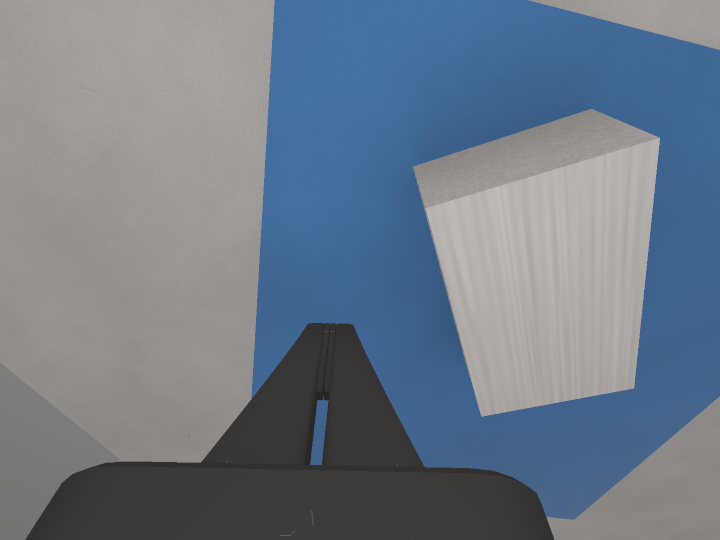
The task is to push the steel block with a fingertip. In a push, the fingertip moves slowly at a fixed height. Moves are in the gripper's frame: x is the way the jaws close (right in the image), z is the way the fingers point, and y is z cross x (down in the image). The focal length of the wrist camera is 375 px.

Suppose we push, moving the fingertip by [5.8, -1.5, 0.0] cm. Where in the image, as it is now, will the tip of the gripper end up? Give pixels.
[504, 296]

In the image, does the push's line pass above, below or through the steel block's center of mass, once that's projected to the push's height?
Through it

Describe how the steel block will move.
It slides along with almost no turn.

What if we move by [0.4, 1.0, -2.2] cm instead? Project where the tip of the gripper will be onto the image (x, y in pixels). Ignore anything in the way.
[339, 398]

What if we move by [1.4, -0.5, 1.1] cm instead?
[371, 297]

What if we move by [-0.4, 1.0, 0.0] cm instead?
[319, 346]

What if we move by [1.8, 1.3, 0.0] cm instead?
[378, 354]

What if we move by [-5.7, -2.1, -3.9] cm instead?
[77, 370]
